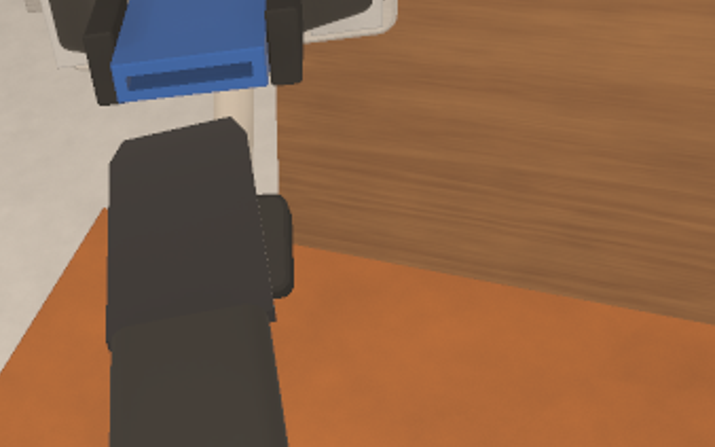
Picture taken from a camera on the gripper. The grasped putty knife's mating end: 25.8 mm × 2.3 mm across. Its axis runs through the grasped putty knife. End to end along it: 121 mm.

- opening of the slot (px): [188, 76]
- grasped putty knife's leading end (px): [176, 131]
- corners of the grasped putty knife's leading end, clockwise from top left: [122, 140], [230, 116], [231, 121], [124, 145]
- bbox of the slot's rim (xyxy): [125, 61, 253, 91]
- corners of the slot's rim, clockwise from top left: [125, 76], [251, 61], [253, 76], [128, 91]
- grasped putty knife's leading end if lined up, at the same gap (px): [175, 146]
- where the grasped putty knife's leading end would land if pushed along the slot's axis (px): [189, 61]
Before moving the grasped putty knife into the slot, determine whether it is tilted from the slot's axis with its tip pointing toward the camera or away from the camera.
away
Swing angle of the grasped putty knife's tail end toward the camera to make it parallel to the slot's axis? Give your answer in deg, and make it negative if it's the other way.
-2
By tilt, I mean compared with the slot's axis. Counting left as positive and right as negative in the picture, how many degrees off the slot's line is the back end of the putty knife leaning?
-7°
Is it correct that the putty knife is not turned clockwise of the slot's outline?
Yes
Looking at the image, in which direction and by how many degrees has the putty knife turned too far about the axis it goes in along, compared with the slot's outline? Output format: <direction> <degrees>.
counterclockwise 3
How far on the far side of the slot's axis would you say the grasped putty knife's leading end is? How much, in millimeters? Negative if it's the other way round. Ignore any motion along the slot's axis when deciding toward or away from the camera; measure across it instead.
-3.4
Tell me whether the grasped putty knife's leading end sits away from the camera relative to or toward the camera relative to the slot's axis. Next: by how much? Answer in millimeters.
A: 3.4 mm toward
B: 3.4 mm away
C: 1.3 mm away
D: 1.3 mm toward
A
